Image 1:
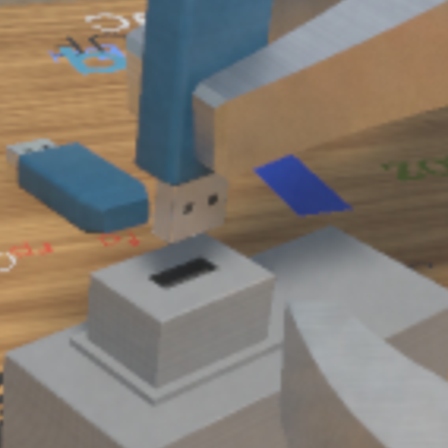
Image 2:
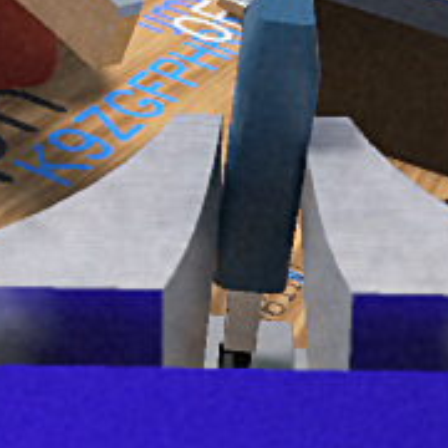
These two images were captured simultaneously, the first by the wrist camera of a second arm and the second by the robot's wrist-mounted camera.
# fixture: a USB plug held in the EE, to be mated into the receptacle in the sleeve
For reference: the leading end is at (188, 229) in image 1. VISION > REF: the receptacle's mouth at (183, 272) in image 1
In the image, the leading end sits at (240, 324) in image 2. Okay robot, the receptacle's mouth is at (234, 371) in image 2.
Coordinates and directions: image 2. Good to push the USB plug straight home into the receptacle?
Yes. It's lined up and straight, so push it straight in.
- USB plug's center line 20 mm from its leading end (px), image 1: (199, 116)
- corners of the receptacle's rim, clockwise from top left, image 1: (146, 277), (201, 256), (220, 268), (165, 289)
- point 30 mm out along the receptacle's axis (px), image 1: (200, 105)
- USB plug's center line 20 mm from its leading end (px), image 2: (257, 203)
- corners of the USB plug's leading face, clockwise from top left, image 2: (225, 296), (256, 299), (255, 353), (222, 350)
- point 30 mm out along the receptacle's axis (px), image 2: (259, 192)
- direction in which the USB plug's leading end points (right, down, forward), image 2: [-0.14, 0.90, 0.41]
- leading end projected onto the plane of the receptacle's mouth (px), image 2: (233, 370)
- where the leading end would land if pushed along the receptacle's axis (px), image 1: (184, 273)
